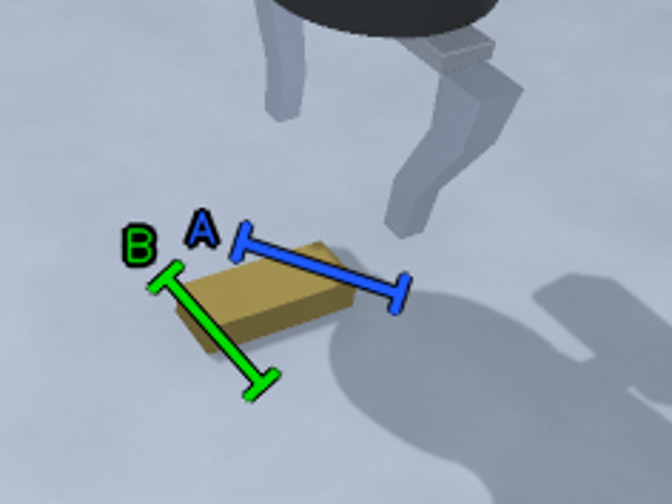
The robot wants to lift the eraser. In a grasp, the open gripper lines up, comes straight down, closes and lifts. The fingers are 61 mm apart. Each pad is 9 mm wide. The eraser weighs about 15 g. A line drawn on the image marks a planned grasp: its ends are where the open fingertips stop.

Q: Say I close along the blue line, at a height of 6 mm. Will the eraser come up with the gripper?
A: No.
